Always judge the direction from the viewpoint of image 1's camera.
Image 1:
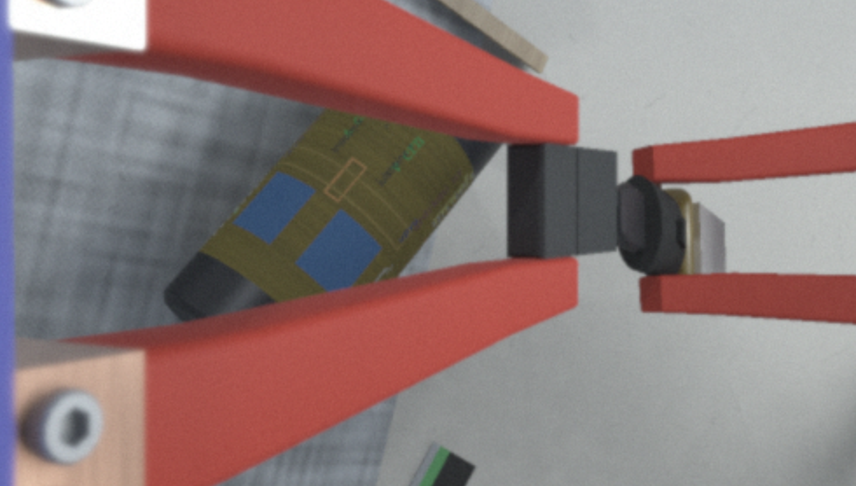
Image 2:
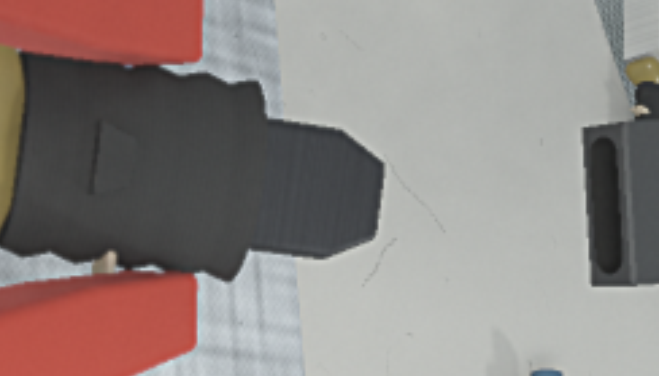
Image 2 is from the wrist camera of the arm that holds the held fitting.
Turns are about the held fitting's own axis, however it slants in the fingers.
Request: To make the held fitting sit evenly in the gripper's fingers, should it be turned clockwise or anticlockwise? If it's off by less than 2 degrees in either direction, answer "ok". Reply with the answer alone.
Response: ok
